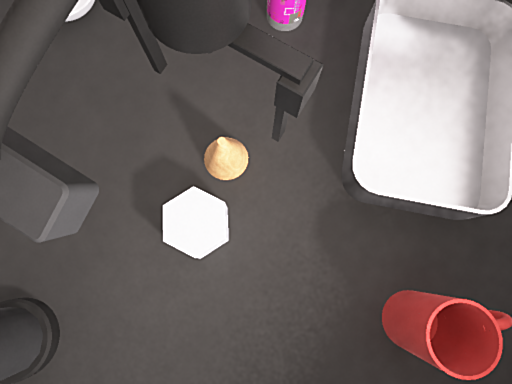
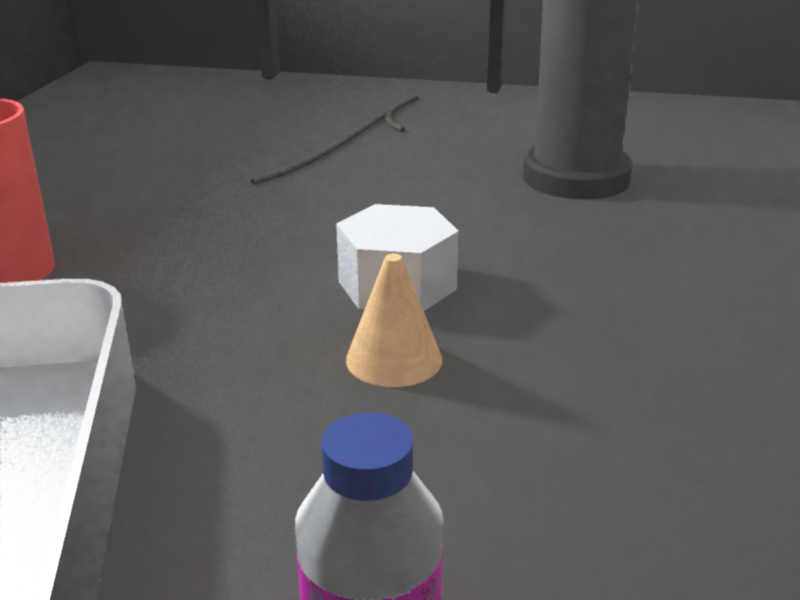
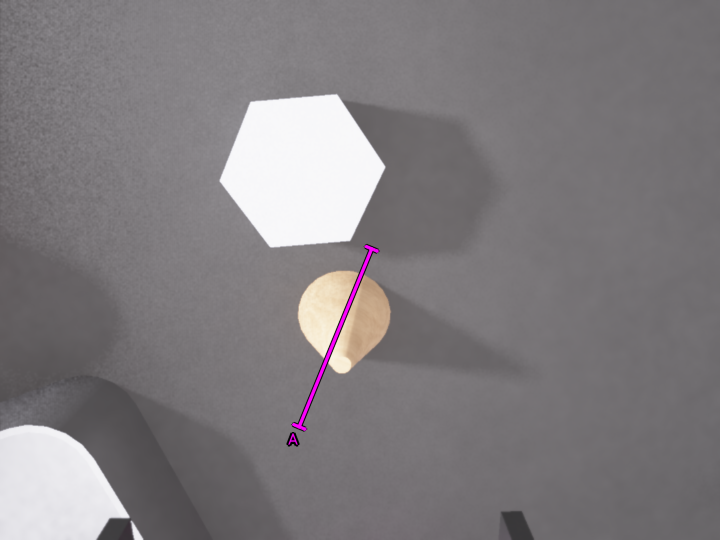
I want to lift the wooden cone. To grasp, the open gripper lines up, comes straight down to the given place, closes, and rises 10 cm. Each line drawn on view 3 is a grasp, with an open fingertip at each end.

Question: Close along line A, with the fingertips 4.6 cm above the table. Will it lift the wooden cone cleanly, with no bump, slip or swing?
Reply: Yes
